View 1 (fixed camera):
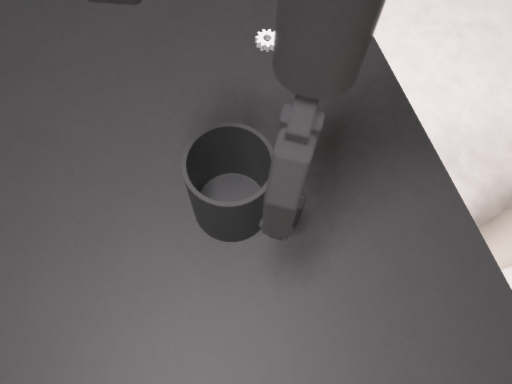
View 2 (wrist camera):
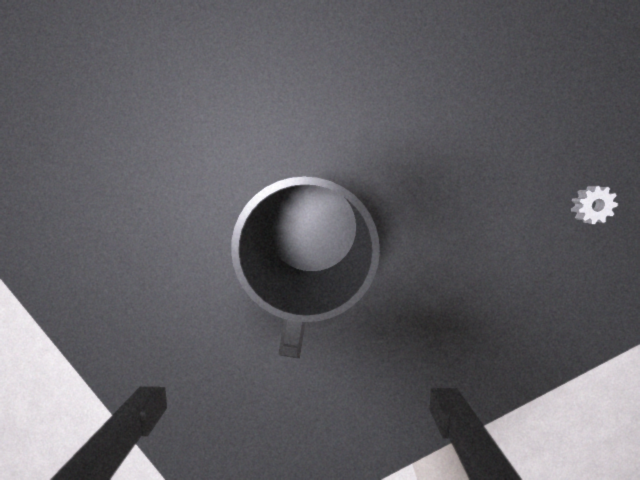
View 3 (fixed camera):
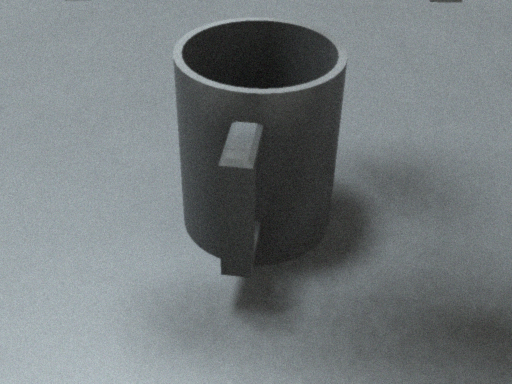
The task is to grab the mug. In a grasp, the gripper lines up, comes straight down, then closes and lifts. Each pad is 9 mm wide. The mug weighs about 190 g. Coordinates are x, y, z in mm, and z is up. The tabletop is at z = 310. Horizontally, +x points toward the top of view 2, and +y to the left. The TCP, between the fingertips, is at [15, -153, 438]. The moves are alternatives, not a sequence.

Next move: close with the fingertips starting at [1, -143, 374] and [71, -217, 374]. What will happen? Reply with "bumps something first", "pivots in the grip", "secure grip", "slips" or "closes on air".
bumps something first

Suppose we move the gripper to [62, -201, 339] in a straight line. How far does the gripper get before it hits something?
About 60 mm

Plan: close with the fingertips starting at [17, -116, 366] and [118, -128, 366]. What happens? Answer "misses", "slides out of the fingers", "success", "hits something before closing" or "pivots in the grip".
slides out of the fingers

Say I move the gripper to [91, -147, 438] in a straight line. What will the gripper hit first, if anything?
Nothing

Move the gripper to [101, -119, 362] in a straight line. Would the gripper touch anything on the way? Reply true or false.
true

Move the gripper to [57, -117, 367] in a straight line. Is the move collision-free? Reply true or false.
false
